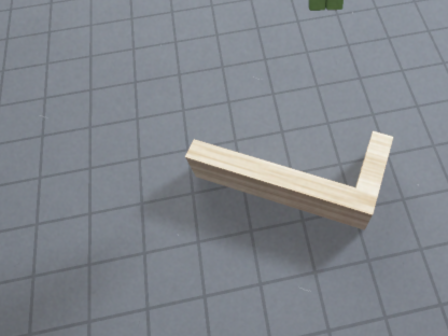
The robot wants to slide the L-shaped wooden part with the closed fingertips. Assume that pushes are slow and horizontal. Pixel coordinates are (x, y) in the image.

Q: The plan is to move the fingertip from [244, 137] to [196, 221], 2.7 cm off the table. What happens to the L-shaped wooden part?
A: It slides, and turns counterclockwise by about 35° (seen from above).
